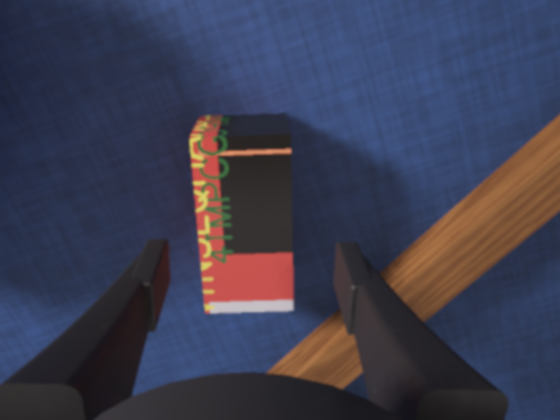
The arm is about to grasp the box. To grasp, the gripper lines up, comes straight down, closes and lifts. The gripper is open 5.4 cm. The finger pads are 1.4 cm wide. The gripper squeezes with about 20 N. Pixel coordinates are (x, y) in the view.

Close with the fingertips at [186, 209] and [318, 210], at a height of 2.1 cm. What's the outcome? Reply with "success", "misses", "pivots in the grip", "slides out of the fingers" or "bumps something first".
success
